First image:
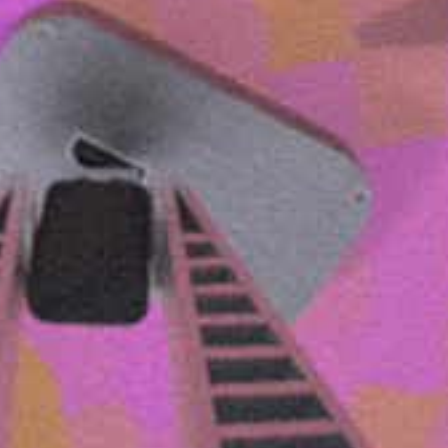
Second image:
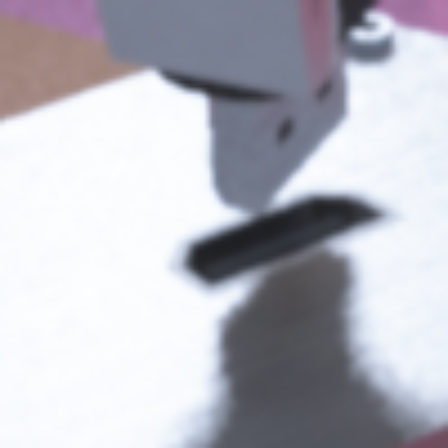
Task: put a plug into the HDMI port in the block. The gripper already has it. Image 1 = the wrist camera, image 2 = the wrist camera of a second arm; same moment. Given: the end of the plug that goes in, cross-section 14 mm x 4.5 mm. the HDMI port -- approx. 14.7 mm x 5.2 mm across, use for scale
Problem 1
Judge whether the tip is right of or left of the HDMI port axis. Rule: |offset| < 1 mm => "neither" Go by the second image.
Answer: neither
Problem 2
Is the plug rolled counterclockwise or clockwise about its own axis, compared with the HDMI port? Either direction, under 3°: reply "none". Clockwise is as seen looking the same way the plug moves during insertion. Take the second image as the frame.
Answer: Counterclockwise
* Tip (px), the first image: (100, 178)
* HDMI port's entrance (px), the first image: (106, 164)
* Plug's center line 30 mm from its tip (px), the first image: (90, 271)
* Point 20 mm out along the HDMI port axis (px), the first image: (100, 214)
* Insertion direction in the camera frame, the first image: [0.06, -0.35, 0.93]
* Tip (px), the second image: (274, 161)
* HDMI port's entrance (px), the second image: (276, 235)
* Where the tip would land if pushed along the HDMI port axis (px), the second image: (273, 227)
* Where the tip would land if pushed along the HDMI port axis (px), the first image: (101, 167)
